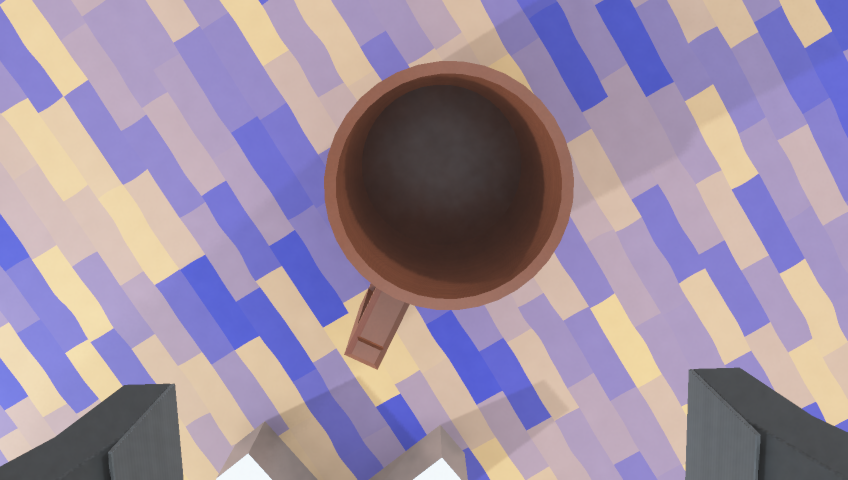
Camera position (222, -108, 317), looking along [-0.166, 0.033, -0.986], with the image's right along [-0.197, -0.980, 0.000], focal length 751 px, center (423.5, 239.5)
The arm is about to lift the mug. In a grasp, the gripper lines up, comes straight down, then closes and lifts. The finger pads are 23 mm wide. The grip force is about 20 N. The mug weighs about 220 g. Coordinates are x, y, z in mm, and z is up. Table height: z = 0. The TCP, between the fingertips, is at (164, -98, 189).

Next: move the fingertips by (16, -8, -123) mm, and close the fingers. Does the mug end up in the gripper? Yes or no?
Yes

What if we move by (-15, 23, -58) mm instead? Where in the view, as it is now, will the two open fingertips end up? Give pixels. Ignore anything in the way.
(181, 415) and (532, 406)

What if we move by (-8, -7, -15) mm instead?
(247, 443) and (701, 430)

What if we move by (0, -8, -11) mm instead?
(236, 410) and (705, 397)

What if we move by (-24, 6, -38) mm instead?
(232, 470) and (619, 459)

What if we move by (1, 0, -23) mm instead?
(214, 392) and (648, 380)
